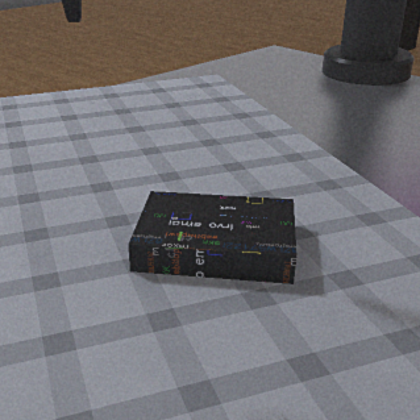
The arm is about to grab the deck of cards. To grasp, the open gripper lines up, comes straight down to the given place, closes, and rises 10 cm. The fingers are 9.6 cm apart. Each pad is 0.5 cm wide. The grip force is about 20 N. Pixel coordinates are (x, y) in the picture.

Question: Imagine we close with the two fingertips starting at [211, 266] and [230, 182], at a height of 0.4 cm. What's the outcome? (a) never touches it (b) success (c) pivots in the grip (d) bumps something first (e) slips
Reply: d
